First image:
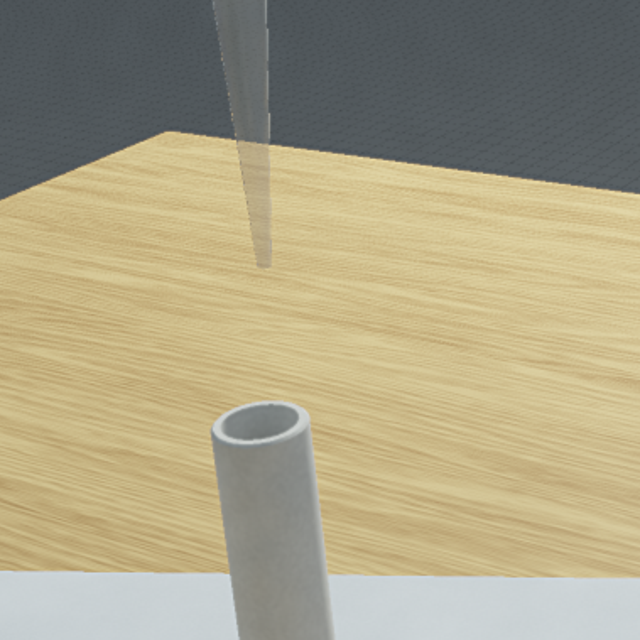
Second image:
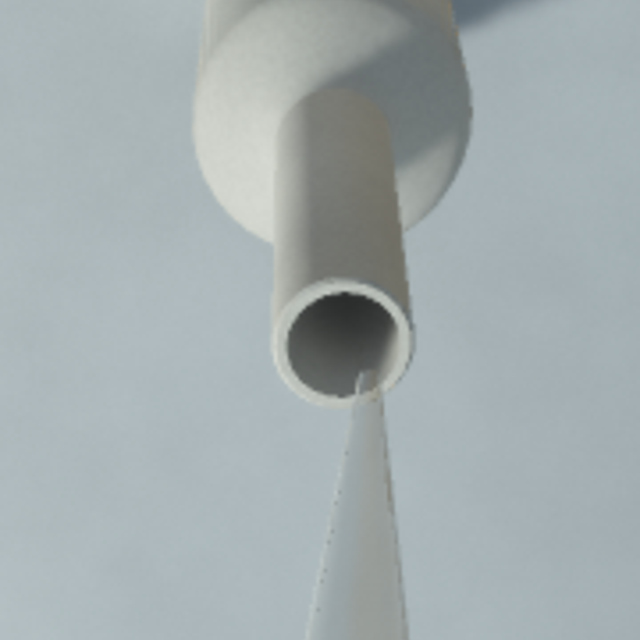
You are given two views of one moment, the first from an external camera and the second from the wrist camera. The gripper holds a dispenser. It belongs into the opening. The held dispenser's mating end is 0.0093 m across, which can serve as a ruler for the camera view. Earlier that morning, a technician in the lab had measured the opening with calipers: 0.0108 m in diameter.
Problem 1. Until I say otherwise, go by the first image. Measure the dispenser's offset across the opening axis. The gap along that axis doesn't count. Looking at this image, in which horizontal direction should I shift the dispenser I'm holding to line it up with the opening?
To the left.
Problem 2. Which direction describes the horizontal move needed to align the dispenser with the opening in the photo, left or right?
Left
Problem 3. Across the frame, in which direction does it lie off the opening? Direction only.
right
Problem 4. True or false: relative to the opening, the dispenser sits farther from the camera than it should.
False
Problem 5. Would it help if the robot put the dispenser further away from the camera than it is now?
Yes
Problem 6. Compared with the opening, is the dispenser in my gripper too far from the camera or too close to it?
It's too close to the camera.
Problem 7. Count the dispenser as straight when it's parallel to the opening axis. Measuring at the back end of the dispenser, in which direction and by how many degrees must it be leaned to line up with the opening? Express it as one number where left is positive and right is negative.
+2°
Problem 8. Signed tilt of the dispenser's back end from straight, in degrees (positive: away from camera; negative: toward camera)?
+3°
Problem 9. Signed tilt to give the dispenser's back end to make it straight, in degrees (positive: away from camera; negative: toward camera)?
-3°
